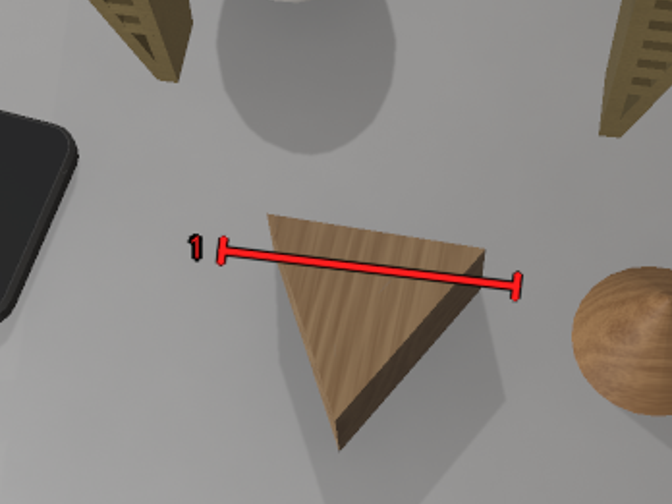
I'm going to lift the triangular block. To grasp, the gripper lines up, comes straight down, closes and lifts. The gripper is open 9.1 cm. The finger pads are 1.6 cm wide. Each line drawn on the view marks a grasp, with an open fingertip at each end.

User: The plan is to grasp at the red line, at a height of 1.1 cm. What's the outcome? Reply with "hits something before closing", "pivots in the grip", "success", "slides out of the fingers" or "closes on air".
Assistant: success
